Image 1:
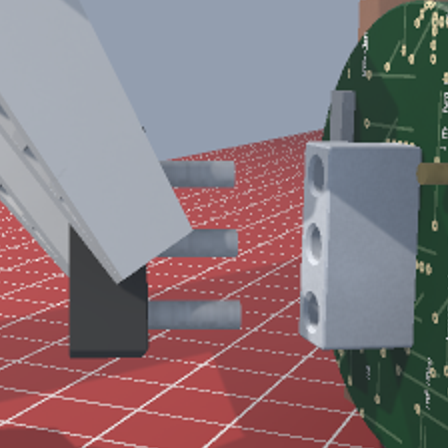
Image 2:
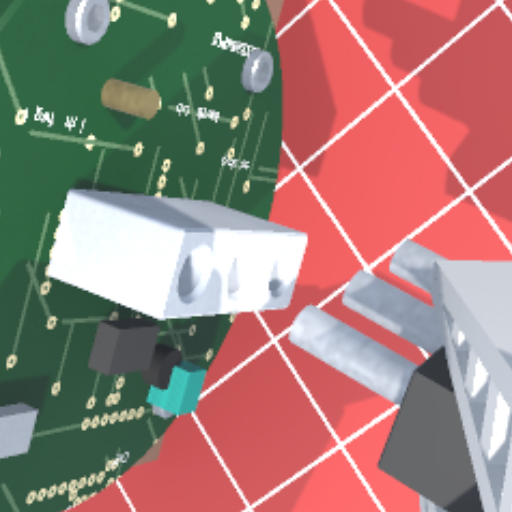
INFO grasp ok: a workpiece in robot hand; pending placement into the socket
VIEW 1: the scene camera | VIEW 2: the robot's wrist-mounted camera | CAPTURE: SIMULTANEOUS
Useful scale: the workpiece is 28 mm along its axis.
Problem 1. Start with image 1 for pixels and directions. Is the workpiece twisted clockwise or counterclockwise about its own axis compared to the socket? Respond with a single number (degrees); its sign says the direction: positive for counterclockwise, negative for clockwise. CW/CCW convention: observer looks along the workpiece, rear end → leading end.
21

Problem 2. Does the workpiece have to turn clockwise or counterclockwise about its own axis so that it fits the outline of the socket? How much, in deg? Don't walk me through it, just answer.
21° clockwise

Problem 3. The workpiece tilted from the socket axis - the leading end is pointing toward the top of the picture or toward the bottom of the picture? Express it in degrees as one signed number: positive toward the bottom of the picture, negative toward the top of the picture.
1

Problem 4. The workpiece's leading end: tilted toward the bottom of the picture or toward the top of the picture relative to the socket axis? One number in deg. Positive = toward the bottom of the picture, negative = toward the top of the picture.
1

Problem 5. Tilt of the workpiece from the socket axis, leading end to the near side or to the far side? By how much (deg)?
10° to the near side

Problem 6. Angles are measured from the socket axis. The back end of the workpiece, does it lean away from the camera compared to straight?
Yes

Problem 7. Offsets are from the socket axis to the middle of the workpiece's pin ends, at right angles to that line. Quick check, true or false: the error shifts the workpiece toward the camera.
True

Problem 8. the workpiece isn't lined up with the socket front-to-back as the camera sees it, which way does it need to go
back, away from the camera
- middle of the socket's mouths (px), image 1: (313, 244)
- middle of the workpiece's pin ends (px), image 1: (236, 243)
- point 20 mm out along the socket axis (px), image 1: (203, 245)
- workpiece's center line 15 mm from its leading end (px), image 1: (147, 243)
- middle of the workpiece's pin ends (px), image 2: (353, 287)
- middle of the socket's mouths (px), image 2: (242, 273)
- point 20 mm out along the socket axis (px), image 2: (385, 324)
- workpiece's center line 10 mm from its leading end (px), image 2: (425, 327)
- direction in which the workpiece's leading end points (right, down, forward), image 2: [-0.79, -0.46, 0.41]
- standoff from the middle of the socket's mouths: 15.2 mm
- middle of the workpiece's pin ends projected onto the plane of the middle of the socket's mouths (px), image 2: (245, 249)
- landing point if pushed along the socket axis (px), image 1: (320, 242)
